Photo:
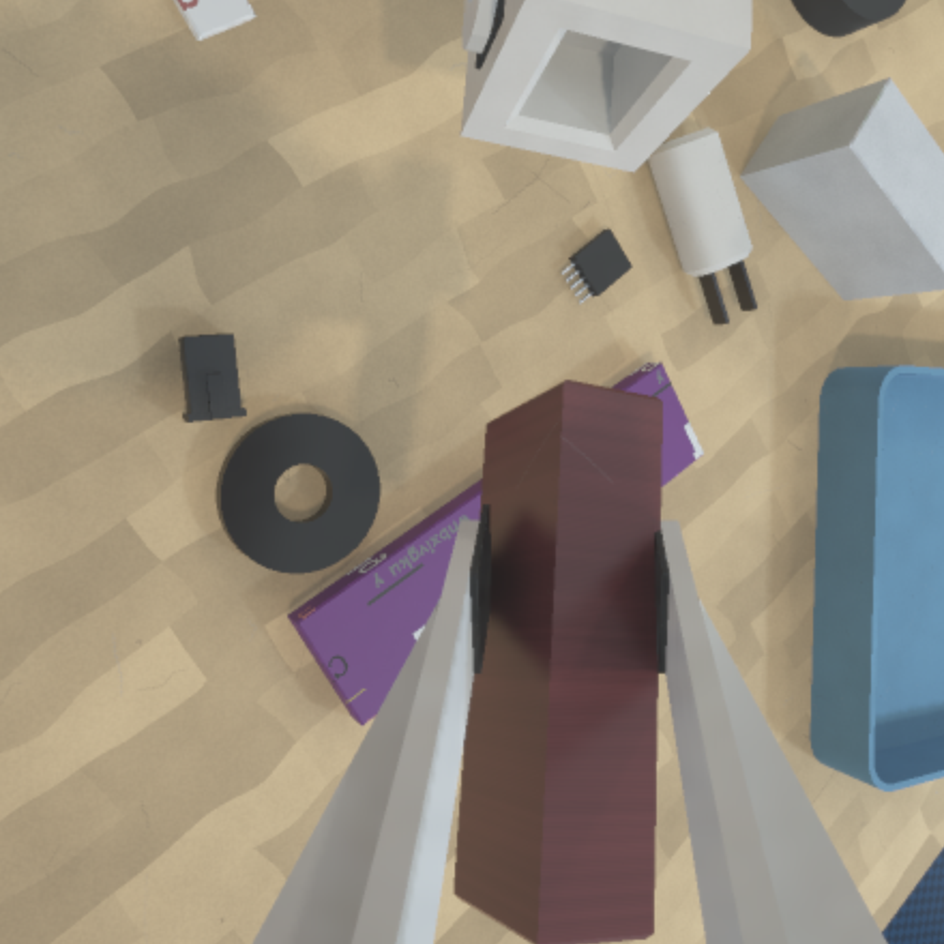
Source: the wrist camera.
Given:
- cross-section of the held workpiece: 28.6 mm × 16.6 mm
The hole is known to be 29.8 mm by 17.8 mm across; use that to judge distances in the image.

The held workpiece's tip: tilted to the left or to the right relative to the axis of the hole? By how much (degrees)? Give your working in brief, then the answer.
Tip at (569, 408)
50 mm back along its center line: (554, 743)
If it were straight, that would be at (547, 740)
The difference has a component of 7.0 px to the right
At about 6.86 px/mm, that's 7.0 / 6.86 = 1.0 mm
Its tail end leans asin(1.0 / 50) = 1° that way, so its tip points to the left
So: Left, 1°

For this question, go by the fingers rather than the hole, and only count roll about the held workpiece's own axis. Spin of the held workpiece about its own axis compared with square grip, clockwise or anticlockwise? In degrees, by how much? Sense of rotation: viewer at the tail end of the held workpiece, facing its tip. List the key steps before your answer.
Across its tip, its midline runs from (526, 401) to (611, 416)
Square in the fingers, that would run from (521, 407) to (617, 410)
So it's rolled about 27° clockwise
So: Clockwise, 27°

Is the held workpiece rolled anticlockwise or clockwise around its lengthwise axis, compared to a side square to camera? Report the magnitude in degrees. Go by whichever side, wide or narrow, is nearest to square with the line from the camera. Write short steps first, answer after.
Across its tip, its midline runs from (526, 401) to (611, 416)
Square to the camera, that would run from (521, 406) to (617, 411)
So it's rolled about 27° clockwise
So: Clockwise, 27°

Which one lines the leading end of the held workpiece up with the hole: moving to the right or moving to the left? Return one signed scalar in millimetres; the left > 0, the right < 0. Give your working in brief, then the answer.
Tip at (569, 408), hole at (590, 97)
Gap along the axis ≈ 54.1 mm
Pushed straight in, it lands at (590, 97)
Its miss has a component of 0.2 px to the left
Scale that way ≈ 5.9 px/mm
Offset = 0.2 / 5.9 = 0.0 mm
So: 0.0

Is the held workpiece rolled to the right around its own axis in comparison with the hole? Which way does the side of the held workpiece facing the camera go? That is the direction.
Yes

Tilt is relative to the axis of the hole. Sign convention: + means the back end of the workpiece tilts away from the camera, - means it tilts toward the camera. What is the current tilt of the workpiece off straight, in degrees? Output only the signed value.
-5

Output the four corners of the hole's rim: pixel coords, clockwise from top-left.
(568, 38), (675, 64), (608, 145), (516, 125)

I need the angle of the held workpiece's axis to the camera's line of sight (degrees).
74°

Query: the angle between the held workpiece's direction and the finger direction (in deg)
54°

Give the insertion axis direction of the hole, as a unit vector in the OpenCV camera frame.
[0.06, -0.98, 0.20]

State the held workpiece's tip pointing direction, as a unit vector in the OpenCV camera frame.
[0.04, -0.96, 0.28]

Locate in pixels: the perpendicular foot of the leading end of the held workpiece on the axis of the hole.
(569, 409)
